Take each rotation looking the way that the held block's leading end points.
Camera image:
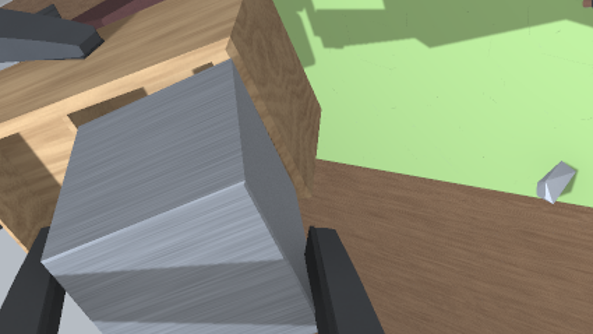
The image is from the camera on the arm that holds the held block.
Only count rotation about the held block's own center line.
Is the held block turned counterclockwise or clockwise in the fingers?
counterclockwise
